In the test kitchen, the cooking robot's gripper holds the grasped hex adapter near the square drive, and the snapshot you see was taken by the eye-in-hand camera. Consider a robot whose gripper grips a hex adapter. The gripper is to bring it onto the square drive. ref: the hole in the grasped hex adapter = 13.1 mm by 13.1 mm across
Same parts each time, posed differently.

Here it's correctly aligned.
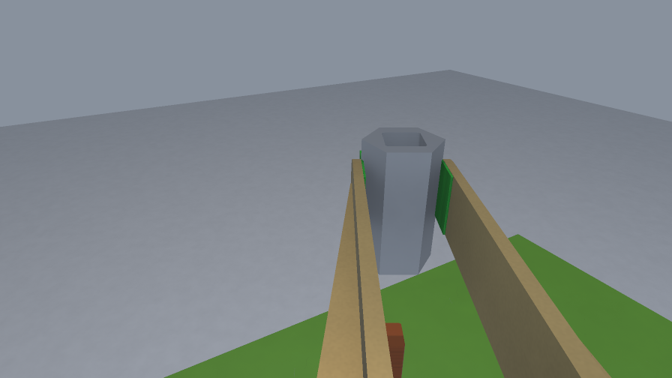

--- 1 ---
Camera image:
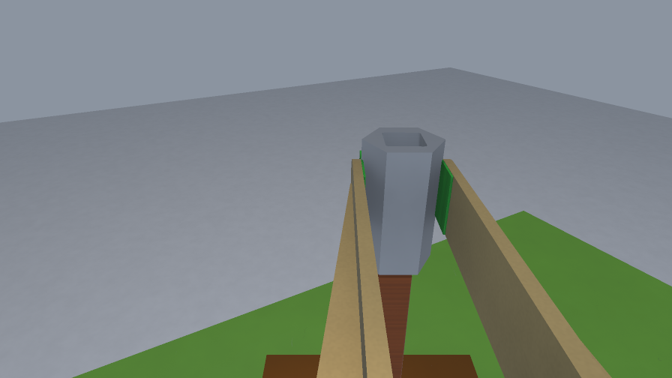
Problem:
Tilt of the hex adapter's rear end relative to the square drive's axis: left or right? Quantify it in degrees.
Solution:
0 degrees
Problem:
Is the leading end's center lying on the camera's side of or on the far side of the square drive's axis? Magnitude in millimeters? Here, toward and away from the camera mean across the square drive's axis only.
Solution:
far side, 0.1 mm
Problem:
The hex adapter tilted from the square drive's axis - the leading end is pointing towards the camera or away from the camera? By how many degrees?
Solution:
0 degrees
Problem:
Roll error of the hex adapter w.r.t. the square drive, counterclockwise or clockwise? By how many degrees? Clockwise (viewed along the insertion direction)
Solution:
0 degrees
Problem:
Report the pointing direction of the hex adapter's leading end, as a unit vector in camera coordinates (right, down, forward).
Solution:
[0.00, 0.89, 0.45]
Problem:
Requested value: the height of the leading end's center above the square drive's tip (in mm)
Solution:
5.5 mm

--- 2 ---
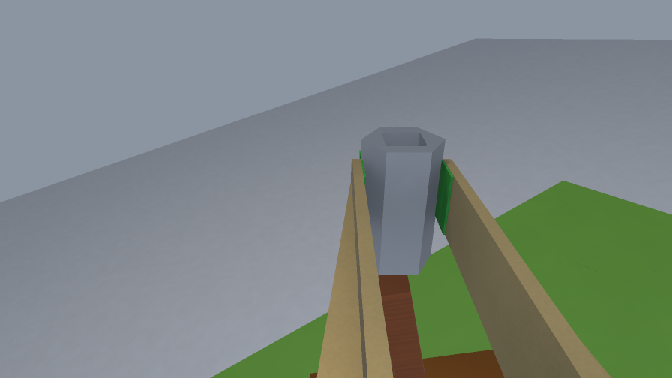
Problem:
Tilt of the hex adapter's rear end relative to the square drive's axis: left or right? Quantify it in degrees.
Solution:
right, 12 degrees
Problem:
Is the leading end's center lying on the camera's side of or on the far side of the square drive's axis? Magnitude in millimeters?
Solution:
far side, 3.1 mm
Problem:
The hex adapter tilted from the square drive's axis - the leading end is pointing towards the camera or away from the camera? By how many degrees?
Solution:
0 degrees
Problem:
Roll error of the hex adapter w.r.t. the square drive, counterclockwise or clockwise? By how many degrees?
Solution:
counterclockwise, 1 degree
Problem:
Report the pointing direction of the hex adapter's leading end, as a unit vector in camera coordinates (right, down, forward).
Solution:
[0.00, 0.89, 0.45]
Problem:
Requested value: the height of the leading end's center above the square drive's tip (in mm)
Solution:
10.4 mm

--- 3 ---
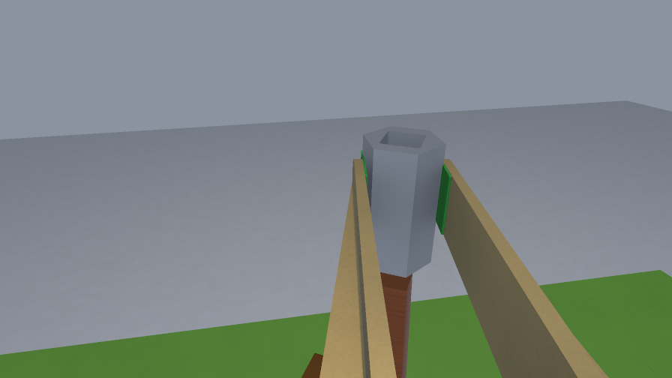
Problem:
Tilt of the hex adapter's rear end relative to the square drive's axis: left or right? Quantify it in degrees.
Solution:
right, 2 degrees
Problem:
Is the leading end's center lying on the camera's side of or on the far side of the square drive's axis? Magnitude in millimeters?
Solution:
far side, 0.1 mm
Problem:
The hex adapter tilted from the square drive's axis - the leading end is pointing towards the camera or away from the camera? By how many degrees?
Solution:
away, 3 degrees
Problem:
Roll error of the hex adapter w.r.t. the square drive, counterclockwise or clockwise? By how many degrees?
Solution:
0 degrees
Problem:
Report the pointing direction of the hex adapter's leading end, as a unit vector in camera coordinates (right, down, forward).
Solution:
[0.00, 0.89, 0.45]
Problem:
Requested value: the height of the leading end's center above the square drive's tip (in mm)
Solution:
10.4 mm

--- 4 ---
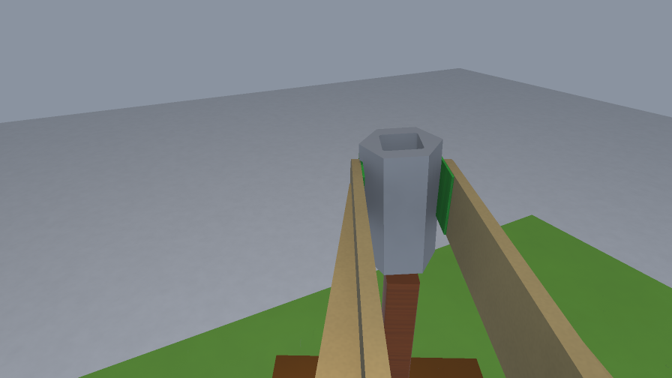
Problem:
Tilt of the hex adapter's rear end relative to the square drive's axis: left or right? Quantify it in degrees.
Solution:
left, 3 degrees
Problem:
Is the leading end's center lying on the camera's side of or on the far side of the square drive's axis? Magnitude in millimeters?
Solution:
camera's side, 1.5 mm
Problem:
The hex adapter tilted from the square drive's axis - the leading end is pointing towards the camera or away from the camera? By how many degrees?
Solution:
away, 4 degrees
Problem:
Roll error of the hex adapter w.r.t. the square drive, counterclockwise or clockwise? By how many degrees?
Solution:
counterclockwise, 1 degree
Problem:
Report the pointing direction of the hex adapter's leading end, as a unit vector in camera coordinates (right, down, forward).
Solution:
[0.06, 0.87, 0.50]
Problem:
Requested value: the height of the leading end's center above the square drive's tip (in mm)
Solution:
10.4 mm

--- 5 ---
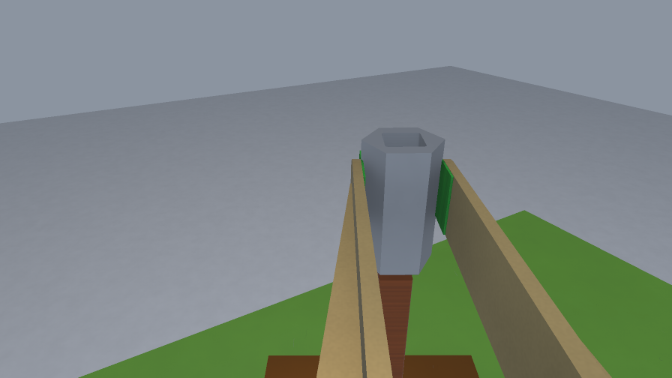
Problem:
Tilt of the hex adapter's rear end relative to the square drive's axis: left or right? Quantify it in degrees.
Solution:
0 degrees
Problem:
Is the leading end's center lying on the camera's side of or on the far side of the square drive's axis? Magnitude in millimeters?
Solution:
far side, 0.1 mm
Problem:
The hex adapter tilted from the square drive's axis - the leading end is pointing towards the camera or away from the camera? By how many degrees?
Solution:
0 degrees
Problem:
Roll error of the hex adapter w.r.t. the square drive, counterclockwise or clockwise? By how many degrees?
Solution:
0 degrees
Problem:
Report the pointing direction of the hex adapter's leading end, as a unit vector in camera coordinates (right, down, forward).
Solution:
[0.01, 0.89, 0.46]
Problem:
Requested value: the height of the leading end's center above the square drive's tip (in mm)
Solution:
6.8 mm

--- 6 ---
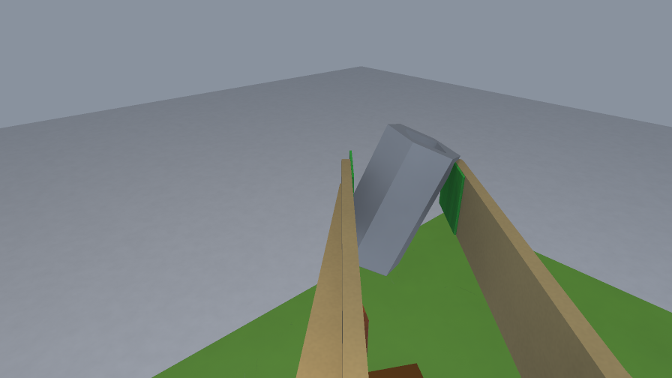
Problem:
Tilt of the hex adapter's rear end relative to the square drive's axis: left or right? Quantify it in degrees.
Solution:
right, 23 degrees
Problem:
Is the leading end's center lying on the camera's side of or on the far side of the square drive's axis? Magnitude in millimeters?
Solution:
camera's side, 1.8 mm
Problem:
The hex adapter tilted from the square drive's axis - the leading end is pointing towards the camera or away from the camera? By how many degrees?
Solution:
towards, 6 degrees
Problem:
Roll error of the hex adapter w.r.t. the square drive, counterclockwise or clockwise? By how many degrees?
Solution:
clockwise, 12 degrees
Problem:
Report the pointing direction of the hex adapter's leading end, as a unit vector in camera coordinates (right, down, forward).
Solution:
[-0.40, 0.85, 0.35]
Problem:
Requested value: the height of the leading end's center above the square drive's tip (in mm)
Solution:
32.0 mm
